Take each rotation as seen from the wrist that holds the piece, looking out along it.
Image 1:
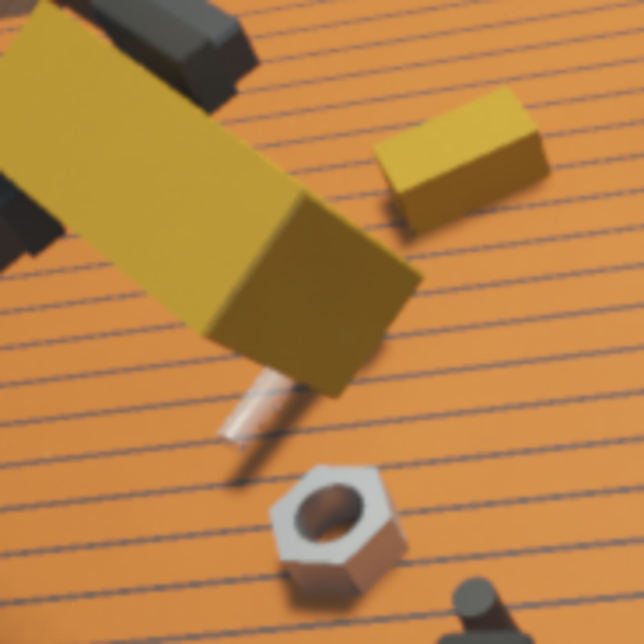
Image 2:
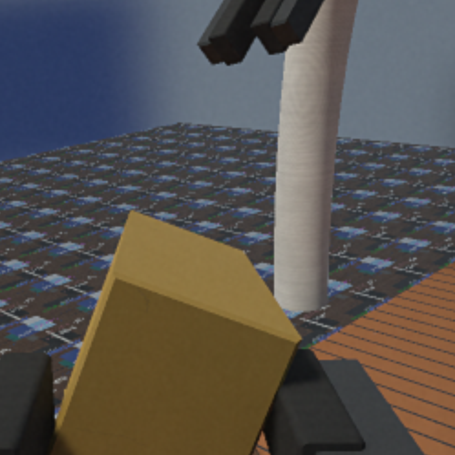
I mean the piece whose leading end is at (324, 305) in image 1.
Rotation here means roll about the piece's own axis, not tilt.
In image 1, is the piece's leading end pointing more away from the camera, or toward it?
Toward
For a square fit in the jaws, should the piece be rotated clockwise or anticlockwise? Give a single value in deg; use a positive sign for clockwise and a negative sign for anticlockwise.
-21
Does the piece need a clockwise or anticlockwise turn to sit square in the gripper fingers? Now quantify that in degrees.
Anticlockwise, 21°
